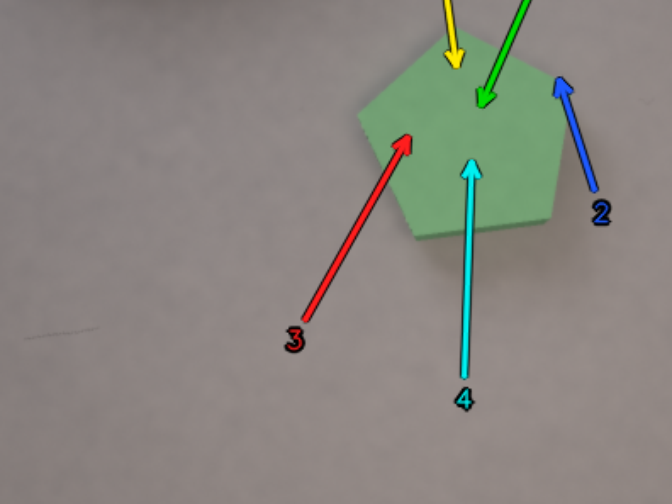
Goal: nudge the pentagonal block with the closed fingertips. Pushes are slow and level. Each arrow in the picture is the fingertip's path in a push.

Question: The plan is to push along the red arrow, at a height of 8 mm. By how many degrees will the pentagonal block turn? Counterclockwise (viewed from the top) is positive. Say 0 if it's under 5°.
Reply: -25
